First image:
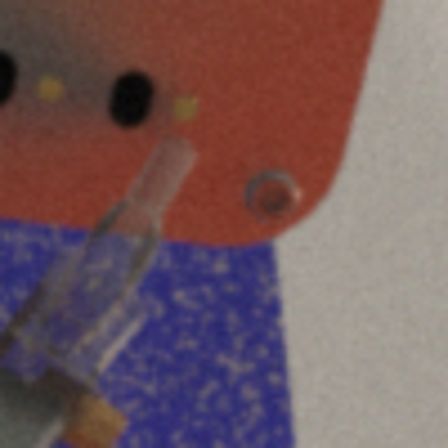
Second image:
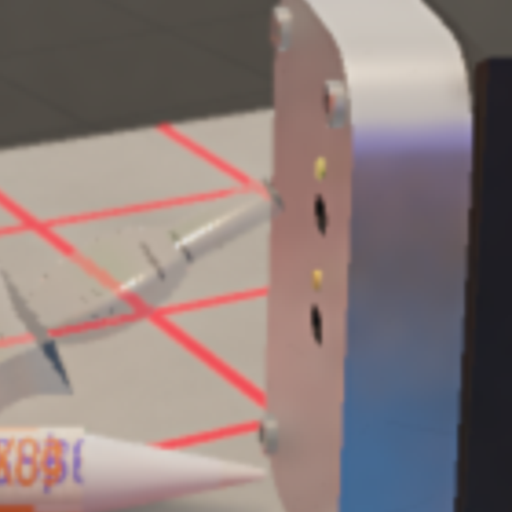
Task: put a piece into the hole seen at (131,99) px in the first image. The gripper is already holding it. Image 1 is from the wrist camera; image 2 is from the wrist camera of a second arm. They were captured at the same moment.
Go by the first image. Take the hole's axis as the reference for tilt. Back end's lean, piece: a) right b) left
b
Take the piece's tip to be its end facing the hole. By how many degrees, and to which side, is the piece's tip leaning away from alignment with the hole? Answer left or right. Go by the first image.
26 degrees, right
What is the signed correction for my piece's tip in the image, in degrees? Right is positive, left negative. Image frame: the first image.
-26°
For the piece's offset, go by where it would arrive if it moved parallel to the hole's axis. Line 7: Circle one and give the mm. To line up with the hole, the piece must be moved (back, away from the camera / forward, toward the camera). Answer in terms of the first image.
Forward, toward the camera, 3.8 mm
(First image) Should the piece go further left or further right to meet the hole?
left
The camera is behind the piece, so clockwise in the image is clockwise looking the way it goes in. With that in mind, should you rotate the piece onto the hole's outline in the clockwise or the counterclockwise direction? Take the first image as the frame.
Rotate it in the counterclockwise direction.
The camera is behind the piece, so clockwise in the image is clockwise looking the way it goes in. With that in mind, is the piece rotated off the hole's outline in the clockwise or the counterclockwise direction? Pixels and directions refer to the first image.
It's rotated off in the clockwise direction.
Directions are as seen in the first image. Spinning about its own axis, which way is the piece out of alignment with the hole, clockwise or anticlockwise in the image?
It's out clockwise.
